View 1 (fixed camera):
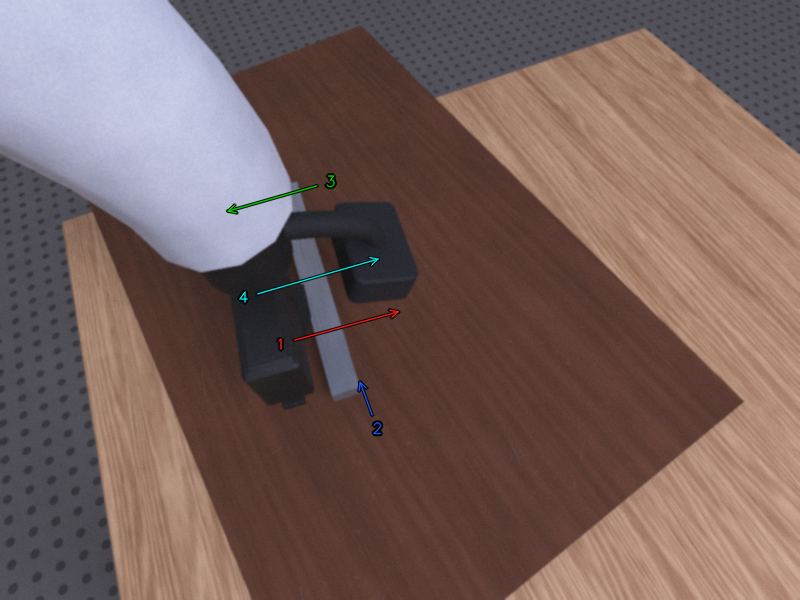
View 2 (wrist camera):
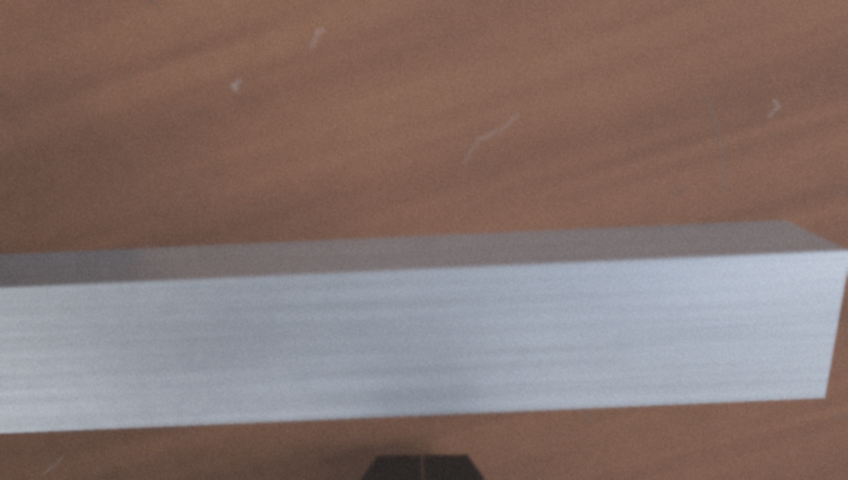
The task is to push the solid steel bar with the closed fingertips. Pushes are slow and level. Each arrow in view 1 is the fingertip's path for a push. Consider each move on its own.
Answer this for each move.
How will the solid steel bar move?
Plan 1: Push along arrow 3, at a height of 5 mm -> It slides, and turns counterclockwise by about 30° (seen from above).
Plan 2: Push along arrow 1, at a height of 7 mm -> It slides, and turns counterclockwise by about 35° (seen from above).
